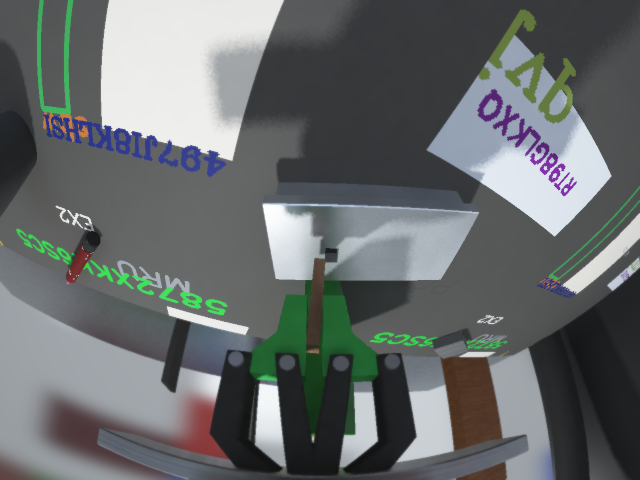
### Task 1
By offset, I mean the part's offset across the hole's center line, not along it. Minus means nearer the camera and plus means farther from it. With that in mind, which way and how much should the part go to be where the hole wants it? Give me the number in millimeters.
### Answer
+1.8 mm

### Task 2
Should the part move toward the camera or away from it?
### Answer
away

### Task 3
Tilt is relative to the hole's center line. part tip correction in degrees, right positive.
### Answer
-4

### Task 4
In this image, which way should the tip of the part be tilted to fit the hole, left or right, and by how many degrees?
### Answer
Left, 4 degrees

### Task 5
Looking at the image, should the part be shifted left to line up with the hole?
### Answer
No
